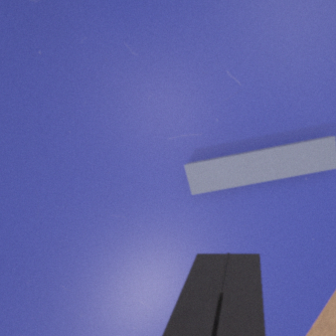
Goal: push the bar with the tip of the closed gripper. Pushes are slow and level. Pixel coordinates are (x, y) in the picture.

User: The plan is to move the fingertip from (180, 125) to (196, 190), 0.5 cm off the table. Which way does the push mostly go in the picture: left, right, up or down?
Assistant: down

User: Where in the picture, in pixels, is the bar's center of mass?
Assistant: (260, 165)

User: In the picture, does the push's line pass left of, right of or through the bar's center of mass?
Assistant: Left of it

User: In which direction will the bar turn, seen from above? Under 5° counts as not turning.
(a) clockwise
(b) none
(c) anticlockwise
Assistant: c
